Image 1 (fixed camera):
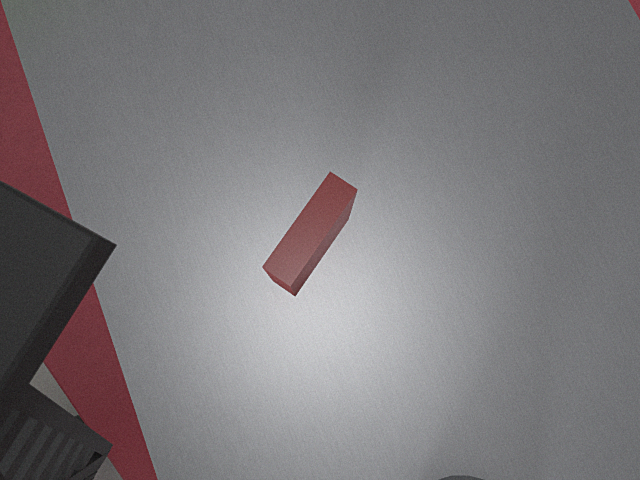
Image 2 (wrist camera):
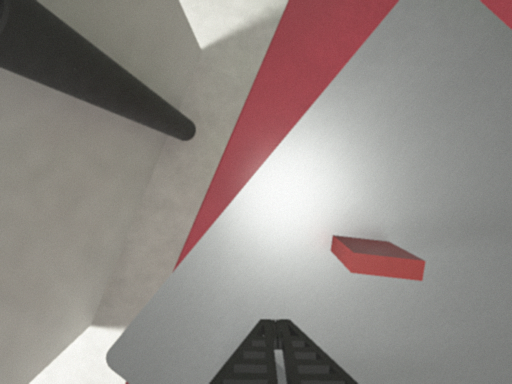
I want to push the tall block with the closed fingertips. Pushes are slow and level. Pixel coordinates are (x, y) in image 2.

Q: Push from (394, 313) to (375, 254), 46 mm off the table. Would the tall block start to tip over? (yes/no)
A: yes
